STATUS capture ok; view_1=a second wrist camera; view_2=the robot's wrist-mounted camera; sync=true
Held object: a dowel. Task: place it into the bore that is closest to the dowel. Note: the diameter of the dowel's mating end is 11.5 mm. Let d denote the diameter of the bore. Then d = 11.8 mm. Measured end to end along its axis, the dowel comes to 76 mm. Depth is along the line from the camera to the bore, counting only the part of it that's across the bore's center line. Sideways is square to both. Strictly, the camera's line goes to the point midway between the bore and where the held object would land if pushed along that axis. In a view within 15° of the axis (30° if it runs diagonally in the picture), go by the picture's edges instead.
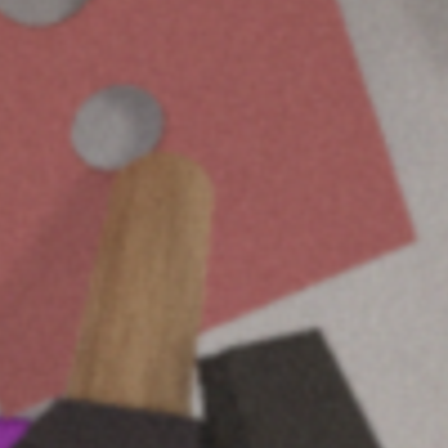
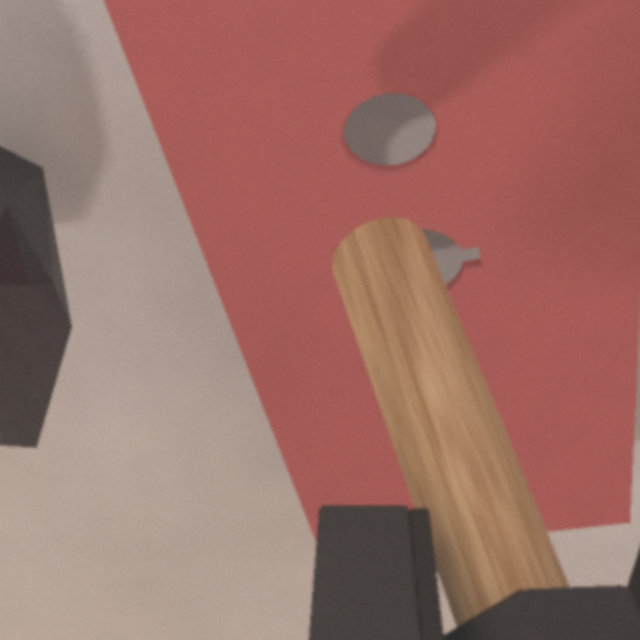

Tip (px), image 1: (160, 197)
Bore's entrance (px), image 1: (118, 130)
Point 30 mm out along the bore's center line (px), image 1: (155, 233)
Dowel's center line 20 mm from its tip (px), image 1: (146, 289)
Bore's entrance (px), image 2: (389, 135)
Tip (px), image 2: (379, 256)
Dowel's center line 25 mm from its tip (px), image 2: (441, 418)
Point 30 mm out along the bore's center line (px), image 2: (398, 310)
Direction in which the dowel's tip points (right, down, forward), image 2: [-0.22, -0.84, 0.49]
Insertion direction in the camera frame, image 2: [0.01, -0.87, 0.50]
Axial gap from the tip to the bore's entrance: 21.6 mm
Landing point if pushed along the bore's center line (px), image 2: (374, 134)
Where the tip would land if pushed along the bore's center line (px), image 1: (133, 127)
